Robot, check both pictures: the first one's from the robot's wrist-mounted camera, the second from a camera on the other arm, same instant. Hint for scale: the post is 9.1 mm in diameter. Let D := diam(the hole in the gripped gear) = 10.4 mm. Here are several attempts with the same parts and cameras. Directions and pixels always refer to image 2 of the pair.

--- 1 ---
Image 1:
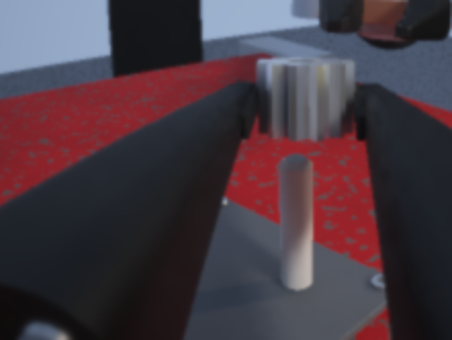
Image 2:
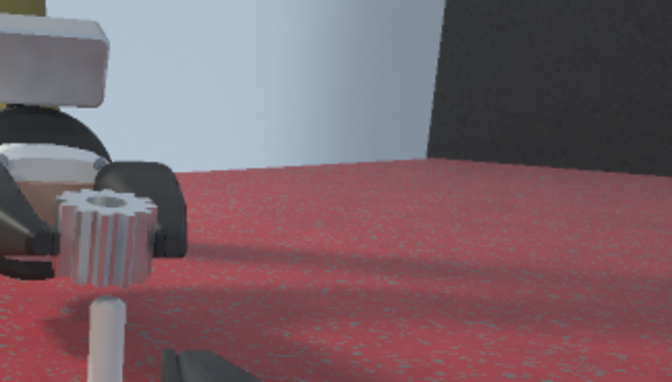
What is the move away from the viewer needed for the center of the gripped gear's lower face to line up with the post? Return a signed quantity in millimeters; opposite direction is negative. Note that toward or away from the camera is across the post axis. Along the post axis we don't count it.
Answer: 2
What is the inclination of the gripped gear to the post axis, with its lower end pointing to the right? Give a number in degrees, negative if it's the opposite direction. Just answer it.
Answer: -2.2
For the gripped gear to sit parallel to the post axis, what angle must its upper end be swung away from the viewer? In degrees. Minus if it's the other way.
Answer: 8.4
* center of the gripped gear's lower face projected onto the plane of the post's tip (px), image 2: (99,299)
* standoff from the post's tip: 7 mm

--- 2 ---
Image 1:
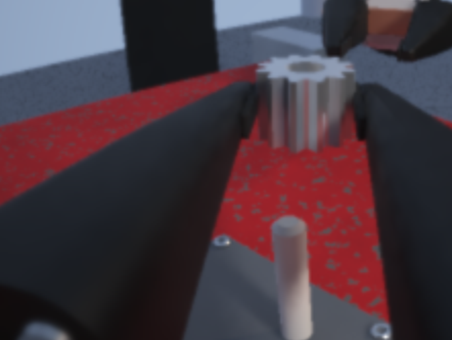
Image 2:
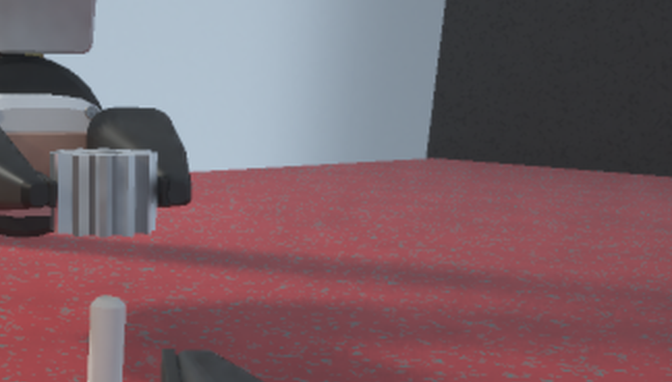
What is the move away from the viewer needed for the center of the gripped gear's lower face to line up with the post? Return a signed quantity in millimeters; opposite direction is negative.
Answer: 13
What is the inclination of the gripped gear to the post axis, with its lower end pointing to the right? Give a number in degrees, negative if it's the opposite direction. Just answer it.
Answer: 2.3
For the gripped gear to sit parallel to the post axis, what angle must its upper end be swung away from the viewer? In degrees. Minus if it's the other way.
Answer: 0.6
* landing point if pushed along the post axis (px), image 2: (99,308)
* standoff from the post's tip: 19 mm

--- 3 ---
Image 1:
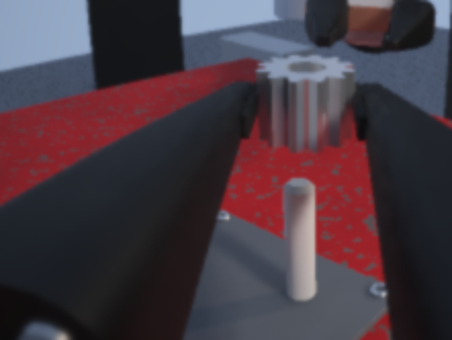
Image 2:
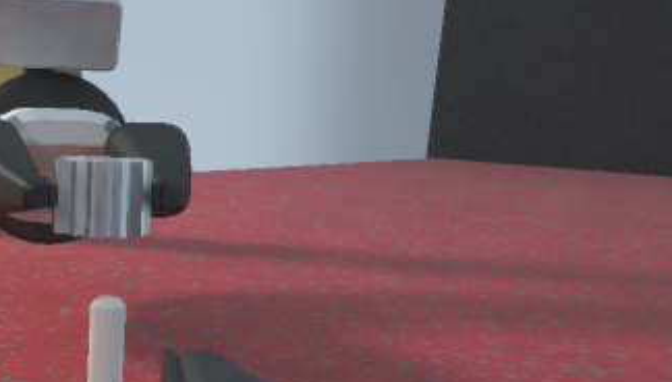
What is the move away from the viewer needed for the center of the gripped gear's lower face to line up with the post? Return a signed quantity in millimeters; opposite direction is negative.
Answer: -3
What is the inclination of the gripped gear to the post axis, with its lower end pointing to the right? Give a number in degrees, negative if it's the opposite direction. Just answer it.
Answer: 0.8
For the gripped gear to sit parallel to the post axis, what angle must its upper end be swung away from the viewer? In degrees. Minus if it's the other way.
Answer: -0.6
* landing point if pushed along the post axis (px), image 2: (97,295)
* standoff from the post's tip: 17 mm

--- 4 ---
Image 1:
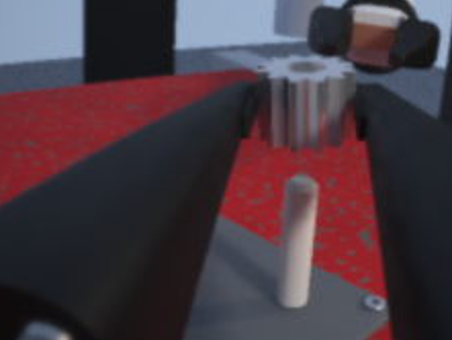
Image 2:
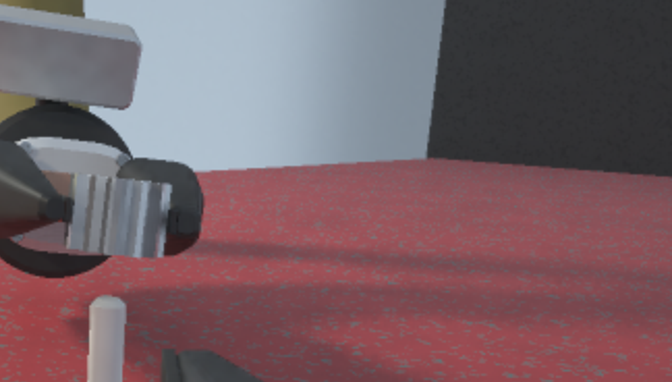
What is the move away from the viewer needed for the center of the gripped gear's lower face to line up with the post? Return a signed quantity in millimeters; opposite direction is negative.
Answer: 2
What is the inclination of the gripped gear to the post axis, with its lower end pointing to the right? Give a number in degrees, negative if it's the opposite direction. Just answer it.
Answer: -4.0
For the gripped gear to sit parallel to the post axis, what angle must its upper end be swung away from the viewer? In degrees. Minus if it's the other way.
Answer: -4.5
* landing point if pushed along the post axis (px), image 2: (110,300)
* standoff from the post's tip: 12 mm

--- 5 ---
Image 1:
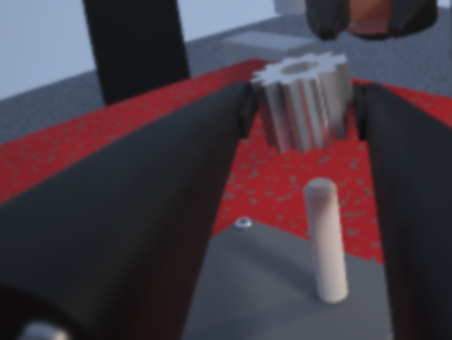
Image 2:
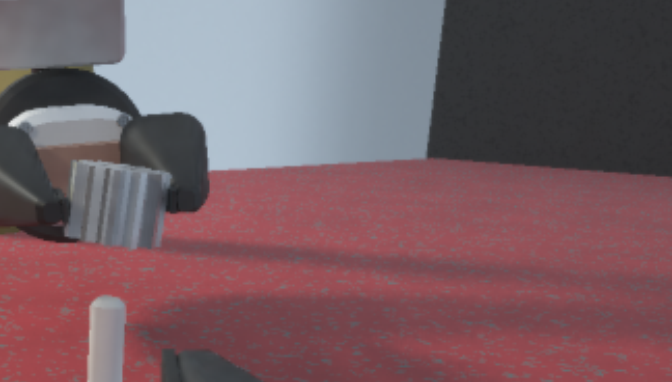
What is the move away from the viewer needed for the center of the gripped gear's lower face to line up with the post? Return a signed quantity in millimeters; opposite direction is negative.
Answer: 0
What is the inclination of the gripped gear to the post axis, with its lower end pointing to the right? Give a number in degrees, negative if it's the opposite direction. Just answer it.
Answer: -5.2
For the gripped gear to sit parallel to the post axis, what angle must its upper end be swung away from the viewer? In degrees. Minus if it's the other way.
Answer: -0.2
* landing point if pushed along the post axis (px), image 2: (108,298)
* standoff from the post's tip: 15 mm
